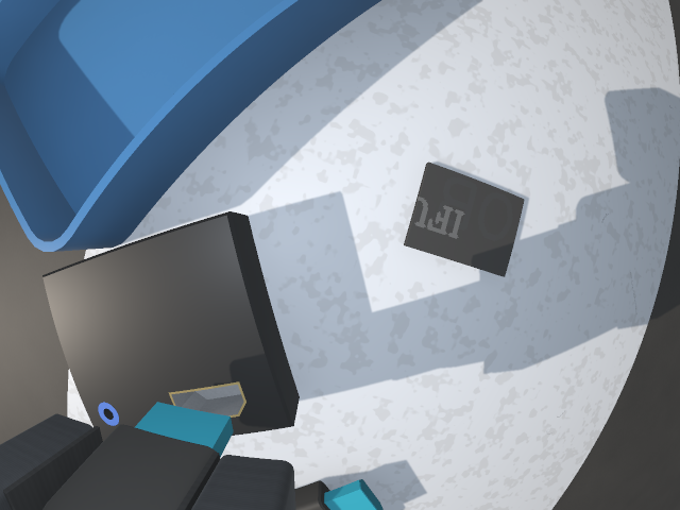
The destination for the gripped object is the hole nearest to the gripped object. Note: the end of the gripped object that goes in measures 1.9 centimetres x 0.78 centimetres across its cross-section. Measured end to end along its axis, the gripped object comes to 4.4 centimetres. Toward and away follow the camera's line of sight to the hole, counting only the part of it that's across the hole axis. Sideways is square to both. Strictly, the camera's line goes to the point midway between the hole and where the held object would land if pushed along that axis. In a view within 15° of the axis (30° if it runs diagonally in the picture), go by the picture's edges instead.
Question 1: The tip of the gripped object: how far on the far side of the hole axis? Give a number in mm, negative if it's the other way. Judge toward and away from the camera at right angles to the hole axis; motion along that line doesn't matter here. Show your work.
Tip at (195, 421), hole at (208, 404)
Gap along the axis ≈ 8.3 mm
Pushed straight in, it lands at (206, 406)
Its miss has a component of 2.5 px farther from the camera
Scale that way ≈ 3.09 px/mm
Offset = 2.5 / 3.09 = 0.8 mm
So: 0.8
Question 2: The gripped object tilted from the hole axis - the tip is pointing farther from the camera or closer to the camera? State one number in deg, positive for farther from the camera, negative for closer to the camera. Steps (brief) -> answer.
Tip at (195, 421)
20 mm back along its center line: (155, 480)
If it were straight, that would be at (160, 471)
The difference has a component of 11.1 px farther from the camera
At about 3.12 px/mm, that's 11.1 / 3.12 = 3.6 mm
Its rear end leans asin(3.6 / 20) = 10° that way, so its tip points closer to the camera
So: -10
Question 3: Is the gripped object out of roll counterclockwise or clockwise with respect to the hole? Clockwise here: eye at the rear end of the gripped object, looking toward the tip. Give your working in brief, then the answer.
Across its tip, its midline runs from (161, 414) to (233, 428)
Matched to the hole, that would run from (165, 422) to (230, 420)
So it's rolled about 15° clockwise
So: clockwise
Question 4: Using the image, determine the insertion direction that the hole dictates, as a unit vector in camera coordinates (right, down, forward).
[-0.02, -0.05, 1.00]
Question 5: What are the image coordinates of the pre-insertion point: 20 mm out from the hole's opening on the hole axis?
(178, 446)
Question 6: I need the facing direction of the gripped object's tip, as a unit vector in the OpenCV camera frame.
[0.07, -0.20, 0.98]
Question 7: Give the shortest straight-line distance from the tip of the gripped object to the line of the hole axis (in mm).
0.8 mm
